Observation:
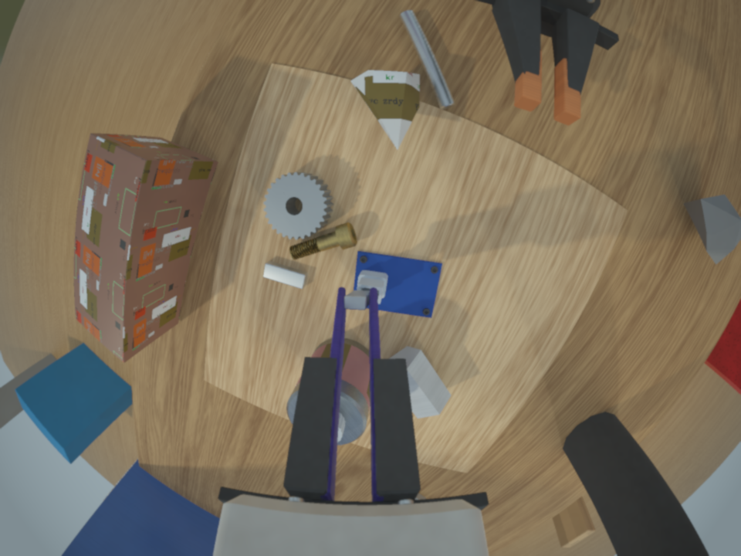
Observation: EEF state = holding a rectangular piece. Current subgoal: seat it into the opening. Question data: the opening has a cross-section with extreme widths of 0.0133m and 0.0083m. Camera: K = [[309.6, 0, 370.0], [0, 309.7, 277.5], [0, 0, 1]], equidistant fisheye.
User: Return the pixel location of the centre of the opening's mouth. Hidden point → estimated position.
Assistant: [369, 294]

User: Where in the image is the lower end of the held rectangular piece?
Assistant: [362, 296]

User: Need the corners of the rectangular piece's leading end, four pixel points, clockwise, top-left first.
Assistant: [353, 290], [371, 291], [370, 301], [353, 300]

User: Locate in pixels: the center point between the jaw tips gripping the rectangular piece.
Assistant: [357, 300]

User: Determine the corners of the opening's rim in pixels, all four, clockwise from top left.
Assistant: [360, 287], [379, 290], [377, 301], [358, 298]

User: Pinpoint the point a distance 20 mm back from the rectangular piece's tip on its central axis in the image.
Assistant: [358, 299]

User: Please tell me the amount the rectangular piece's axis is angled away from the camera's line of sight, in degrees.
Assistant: 9

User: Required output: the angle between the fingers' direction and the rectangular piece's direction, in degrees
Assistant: 31

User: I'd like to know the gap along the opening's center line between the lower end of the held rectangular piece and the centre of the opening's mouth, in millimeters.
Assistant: 2.7

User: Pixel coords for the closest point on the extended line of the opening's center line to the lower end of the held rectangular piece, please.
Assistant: [368, 295]

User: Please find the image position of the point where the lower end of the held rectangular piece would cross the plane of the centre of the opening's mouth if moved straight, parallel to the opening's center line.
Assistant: [362, 294]

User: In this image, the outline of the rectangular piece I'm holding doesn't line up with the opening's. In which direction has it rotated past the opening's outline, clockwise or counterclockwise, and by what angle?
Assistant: Counterclockwise, 7°.

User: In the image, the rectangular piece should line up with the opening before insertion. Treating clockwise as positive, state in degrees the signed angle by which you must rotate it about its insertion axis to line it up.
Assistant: +7°

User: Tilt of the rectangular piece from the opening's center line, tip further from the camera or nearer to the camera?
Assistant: Further

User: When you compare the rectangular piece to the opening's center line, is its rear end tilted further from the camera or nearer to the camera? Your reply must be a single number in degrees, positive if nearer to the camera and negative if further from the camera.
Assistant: 14

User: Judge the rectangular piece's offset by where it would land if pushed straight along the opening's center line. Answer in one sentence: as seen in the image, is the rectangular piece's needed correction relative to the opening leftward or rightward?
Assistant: Its needed correction is rightward.

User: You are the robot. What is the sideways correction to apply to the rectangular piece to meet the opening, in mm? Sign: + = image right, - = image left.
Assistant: +3.8 mm

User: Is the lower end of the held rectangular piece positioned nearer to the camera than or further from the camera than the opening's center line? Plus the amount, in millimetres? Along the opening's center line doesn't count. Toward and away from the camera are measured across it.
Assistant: 2.0 mm further

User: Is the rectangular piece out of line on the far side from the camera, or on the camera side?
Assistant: On the far side from the camera, 2.0 mm.

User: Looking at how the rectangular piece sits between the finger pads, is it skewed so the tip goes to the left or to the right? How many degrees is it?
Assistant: 7 deg right
